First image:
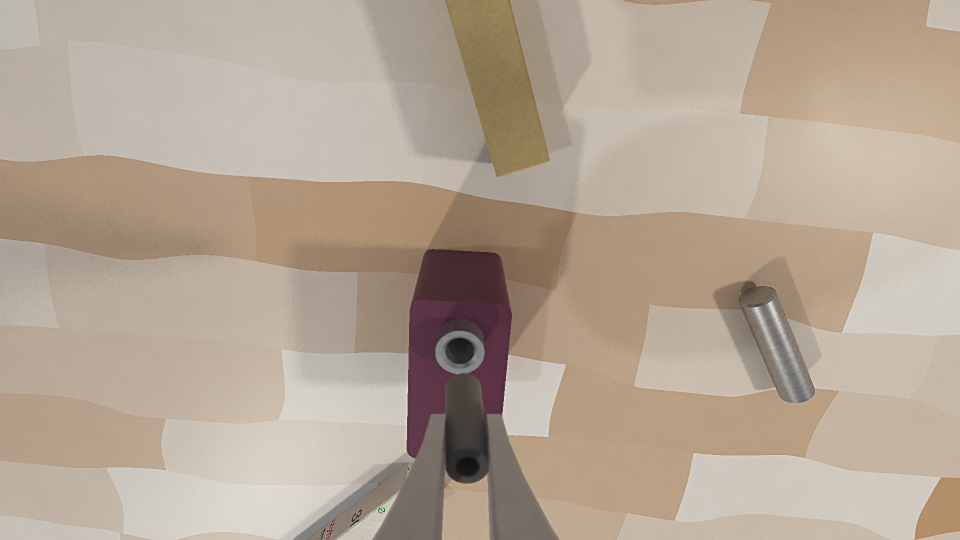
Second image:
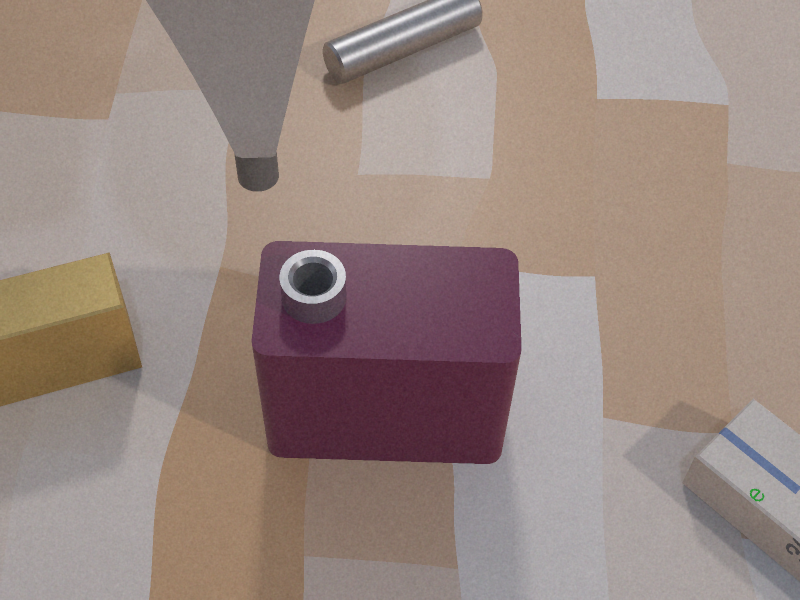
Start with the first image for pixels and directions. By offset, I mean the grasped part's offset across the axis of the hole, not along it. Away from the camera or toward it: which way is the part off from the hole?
toward
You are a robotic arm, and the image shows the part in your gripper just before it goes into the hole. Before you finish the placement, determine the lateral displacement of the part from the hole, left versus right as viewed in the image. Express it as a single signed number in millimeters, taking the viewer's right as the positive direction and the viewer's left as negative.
+1 mm
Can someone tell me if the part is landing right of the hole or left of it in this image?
It's landing right of it.
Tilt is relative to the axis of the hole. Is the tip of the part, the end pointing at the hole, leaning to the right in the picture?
No
